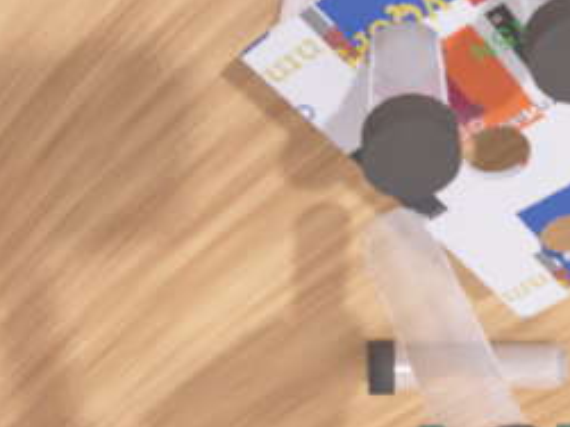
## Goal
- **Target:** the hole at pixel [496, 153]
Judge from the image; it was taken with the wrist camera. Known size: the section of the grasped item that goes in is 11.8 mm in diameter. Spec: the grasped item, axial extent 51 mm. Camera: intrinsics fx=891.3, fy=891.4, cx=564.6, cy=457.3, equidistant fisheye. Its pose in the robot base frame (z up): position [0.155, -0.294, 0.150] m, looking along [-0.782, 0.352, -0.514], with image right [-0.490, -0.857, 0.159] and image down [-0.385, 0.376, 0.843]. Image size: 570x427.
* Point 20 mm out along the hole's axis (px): [509, 228]

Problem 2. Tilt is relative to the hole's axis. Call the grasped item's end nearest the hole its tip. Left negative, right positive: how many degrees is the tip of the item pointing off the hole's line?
-14.8°

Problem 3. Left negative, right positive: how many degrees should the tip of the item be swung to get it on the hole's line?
14.8°

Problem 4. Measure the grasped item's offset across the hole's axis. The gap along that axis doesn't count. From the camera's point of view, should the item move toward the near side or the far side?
Toward the far side.

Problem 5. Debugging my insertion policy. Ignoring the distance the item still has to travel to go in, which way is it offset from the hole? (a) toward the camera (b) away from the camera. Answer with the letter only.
a

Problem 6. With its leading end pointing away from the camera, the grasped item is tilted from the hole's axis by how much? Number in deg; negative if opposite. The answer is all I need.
-3.1

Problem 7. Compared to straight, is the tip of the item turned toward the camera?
Yes
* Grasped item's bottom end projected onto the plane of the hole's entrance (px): [391, 157]
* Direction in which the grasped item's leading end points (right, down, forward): [-0.40, -0.81, 0.43]

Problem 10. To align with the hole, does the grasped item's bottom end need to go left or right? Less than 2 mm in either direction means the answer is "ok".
Right
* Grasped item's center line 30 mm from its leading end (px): [456, 373]

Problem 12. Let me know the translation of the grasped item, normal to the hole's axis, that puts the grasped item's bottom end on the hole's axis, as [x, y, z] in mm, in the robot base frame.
[-11.3, -15.2, 0.0]
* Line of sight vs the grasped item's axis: 47.0 degrees

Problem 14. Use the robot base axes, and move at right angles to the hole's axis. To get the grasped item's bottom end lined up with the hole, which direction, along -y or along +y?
-y

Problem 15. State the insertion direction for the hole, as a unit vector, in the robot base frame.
[0.00, 0.00, -1.00]
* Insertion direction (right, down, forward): [-0.16, -0.84, 0.51]

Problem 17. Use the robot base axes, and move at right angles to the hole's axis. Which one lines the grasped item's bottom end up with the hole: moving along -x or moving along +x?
-x
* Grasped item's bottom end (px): [394, 233]

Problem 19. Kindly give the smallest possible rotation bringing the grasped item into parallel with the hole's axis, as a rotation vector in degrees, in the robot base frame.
[-11, 10, 0]
